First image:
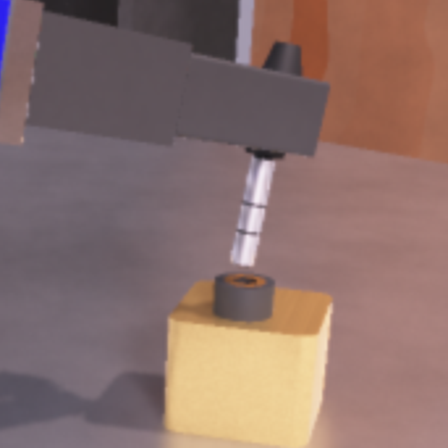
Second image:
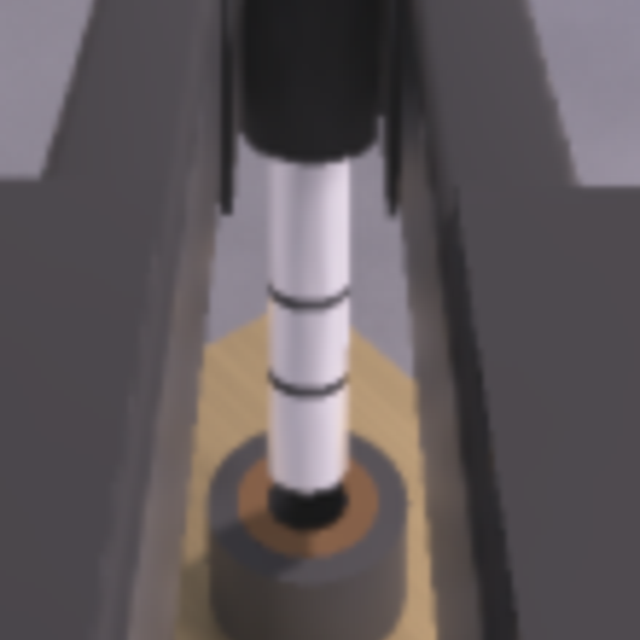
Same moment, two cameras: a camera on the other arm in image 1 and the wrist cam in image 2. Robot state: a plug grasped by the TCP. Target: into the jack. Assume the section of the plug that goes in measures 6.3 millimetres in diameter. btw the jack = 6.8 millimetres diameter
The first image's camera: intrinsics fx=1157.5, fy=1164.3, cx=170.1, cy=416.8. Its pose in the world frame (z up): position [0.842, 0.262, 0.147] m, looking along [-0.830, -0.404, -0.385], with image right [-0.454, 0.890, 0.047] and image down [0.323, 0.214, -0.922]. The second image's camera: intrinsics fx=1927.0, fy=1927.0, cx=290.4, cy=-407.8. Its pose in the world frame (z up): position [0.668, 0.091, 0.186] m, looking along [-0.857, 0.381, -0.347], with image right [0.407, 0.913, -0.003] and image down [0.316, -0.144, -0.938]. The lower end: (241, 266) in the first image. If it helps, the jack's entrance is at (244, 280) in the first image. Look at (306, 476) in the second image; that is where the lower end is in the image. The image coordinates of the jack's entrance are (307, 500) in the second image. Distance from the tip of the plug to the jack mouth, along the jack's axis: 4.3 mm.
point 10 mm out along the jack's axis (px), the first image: (247, 245)
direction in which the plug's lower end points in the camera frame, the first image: [-0.19, 0.94, 0.28]
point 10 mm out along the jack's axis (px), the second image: (307, 405)
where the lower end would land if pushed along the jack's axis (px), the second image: (306, 517)
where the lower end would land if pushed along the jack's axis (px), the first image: (239, 281)
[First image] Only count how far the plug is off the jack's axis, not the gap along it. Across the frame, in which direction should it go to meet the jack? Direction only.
right
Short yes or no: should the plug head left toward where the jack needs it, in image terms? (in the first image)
No
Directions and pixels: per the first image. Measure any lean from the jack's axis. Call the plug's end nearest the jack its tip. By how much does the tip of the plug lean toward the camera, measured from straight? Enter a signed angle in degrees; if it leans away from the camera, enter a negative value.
7°
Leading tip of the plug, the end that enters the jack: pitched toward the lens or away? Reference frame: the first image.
Toward the lens
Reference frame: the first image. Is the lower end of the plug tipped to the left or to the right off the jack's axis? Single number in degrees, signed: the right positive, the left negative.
-8
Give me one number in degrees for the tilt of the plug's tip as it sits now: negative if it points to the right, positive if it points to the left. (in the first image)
+8°
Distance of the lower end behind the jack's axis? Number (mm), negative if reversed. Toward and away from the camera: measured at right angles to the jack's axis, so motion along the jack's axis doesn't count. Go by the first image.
-1
